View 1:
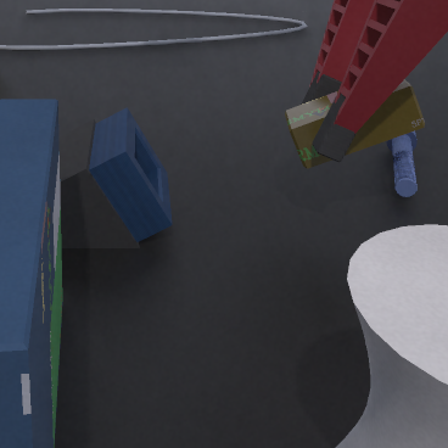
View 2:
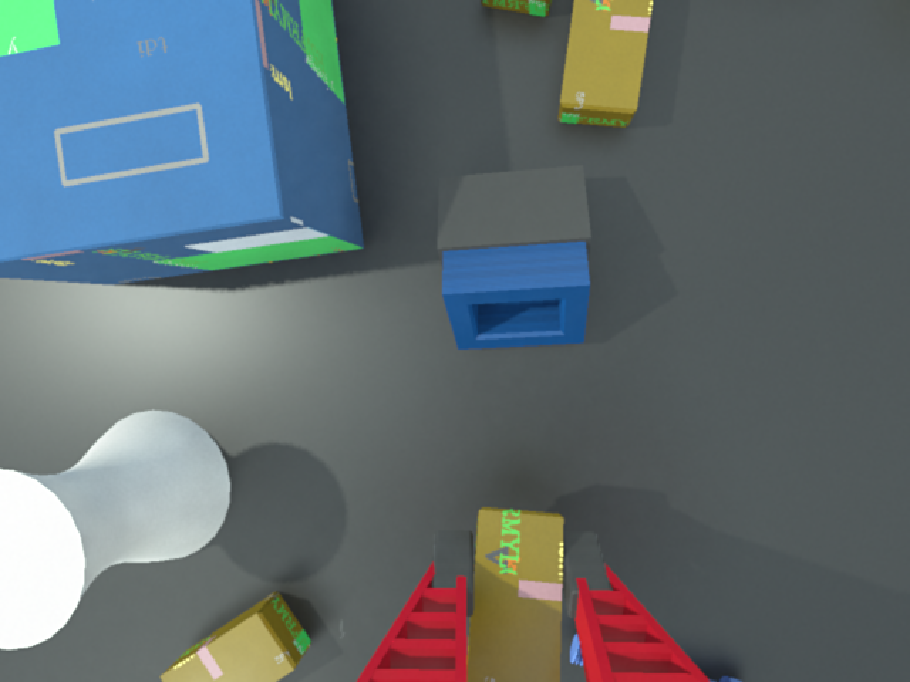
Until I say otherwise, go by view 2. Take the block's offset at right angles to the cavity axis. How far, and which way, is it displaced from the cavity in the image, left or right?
1.6 mm left

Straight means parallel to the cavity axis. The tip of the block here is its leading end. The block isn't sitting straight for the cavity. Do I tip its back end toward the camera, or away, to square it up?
Toward

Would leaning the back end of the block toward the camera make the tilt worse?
No

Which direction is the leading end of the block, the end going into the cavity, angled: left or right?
right

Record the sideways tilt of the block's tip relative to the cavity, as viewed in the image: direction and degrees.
Right, 5°

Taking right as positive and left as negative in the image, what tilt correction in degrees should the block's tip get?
-5°

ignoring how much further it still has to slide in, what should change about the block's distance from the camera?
make it closer
